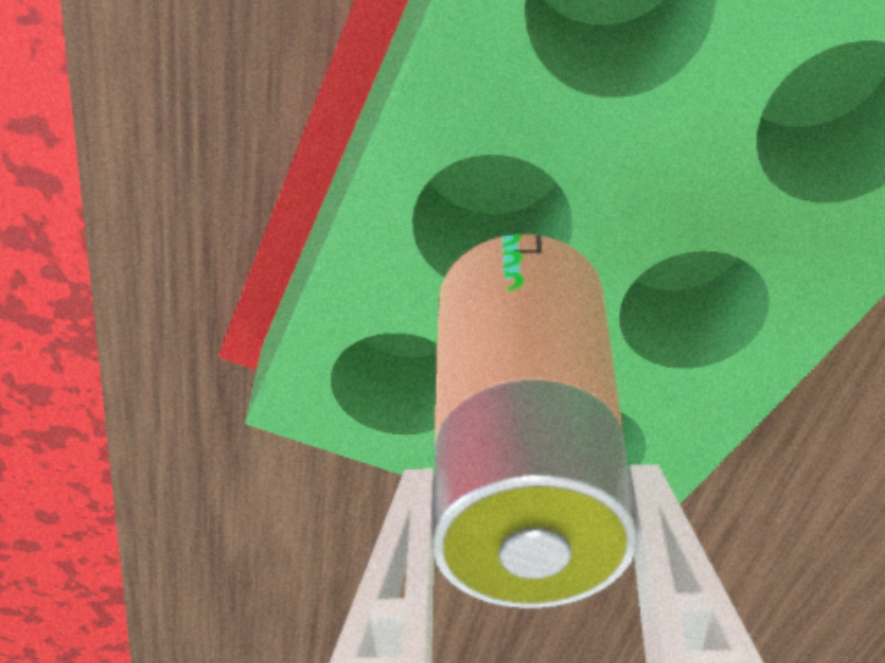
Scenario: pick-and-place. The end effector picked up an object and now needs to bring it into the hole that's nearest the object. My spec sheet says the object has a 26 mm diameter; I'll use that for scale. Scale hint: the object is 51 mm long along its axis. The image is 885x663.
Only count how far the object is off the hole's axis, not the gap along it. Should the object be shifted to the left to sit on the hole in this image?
Yes

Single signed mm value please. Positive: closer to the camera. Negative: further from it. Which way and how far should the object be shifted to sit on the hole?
-1.1

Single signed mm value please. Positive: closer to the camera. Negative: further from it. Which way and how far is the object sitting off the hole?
1.1
